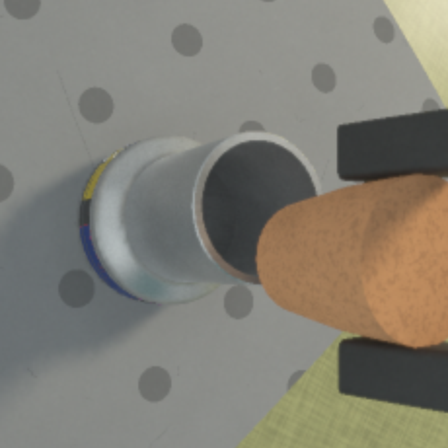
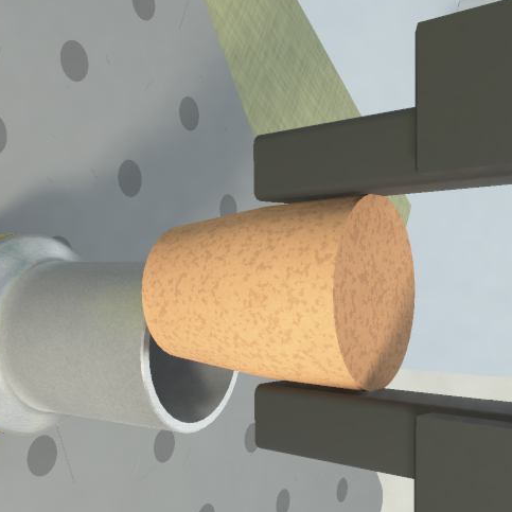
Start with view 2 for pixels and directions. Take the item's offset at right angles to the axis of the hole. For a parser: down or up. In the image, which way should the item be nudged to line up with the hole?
down

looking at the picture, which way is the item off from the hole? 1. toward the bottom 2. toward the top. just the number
2

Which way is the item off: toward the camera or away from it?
Toward the camera, 10.5 mm.

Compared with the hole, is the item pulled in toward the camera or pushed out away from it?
Pulled in
